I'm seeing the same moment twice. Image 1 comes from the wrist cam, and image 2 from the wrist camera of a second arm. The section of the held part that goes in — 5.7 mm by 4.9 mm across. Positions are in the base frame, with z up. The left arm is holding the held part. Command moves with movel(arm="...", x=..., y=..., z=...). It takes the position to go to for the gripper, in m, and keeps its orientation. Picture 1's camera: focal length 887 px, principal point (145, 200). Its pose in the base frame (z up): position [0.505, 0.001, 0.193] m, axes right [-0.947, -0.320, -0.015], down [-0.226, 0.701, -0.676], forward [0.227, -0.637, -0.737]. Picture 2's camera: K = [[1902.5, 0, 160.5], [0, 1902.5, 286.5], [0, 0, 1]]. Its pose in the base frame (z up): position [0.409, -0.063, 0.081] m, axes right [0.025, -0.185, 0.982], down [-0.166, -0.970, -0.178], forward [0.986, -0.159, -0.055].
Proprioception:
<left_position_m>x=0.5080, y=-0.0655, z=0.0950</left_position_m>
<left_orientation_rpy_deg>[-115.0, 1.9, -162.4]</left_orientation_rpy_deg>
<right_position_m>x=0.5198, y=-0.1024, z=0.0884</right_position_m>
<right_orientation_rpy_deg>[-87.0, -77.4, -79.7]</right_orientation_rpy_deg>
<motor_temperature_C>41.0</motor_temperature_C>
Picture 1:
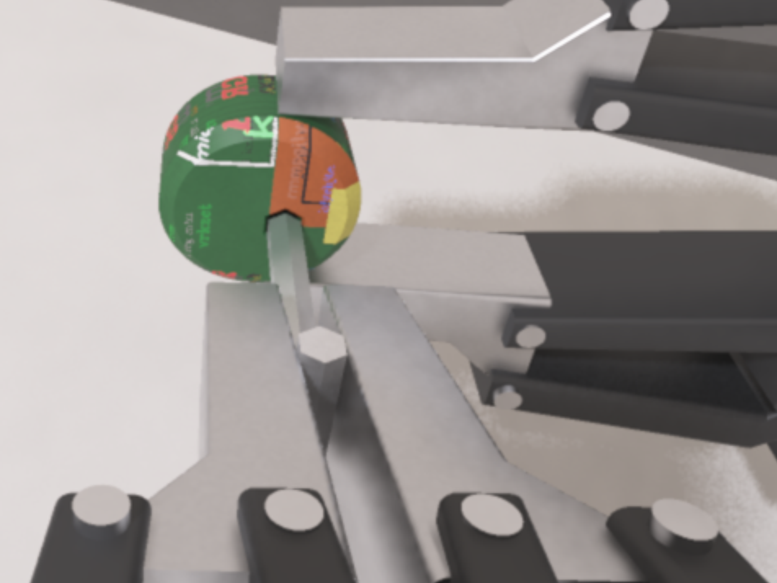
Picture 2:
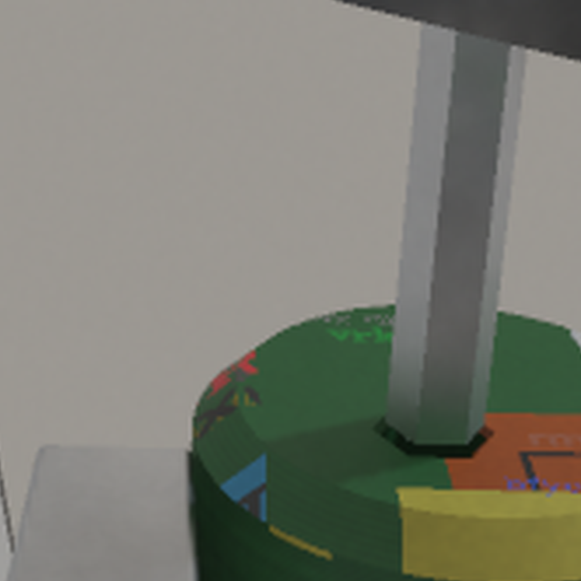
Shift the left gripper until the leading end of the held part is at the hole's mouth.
movel(arm="left", x=0.5080, y=-0.0657, z=0.0950)

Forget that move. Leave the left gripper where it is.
movel(arm="left", x=0.5080, y=-0.0655, z=0.0950)
